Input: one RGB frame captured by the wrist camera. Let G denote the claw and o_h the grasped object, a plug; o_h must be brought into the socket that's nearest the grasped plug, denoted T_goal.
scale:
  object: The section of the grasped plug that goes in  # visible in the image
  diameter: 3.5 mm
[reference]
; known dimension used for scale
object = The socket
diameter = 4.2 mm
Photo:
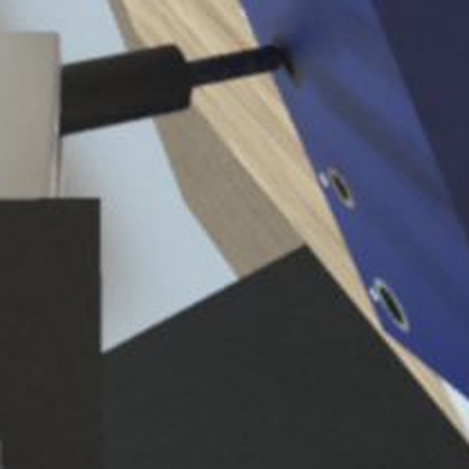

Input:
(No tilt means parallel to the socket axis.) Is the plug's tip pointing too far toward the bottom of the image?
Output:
Yes

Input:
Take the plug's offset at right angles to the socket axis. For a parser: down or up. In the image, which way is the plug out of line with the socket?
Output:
up

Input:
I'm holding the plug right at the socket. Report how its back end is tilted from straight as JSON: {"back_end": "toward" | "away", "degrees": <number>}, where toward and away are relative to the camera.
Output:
{"back_end": "toward", "degrees": 13}
